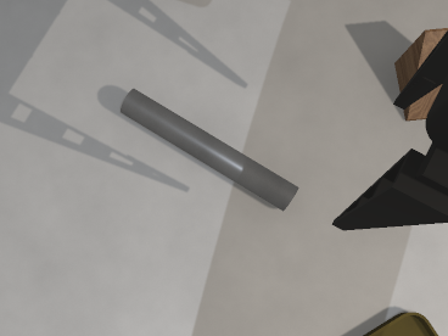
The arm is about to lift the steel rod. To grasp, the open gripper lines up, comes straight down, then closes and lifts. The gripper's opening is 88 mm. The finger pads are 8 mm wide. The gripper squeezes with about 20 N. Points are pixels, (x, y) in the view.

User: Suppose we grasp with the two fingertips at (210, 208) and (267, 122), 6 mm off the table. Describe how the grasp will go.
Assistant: It's held firmly, and lifts cleanly.
